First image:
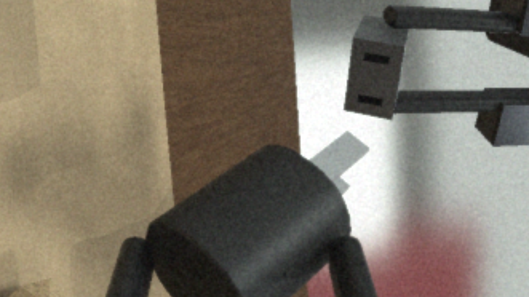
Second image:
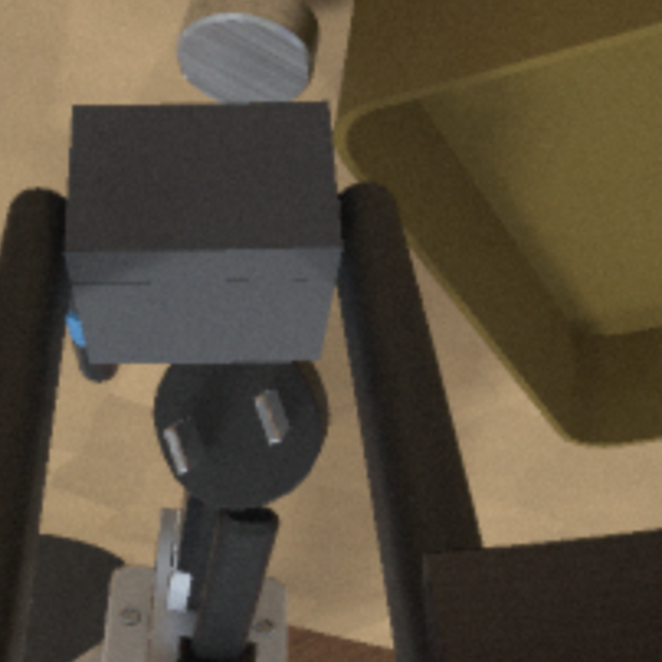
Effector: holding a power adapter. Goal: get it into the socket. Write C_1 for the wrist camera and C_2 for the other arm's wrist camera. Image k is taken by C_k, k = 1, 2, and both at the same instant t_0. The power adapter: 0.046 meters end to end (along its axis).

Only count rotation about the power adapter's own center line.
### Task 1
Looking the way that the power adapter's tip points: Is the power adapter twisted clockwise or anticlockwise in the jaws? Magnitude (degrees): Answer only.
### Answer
15.2° clockwise
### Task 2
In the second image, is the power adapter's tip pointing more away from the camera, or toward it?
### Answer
toward
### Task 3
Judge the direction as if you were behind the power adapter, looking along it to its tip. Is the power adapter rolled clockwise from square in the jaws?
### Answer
yes
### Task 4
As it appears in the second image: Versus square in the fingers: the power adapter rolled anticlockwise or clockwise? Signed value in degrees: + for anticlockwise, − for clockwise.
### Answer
15.2
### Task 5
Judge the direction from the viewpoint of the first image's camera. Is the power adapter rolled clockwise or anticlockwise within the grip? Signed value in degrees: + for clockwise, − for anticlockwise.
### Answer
15.2
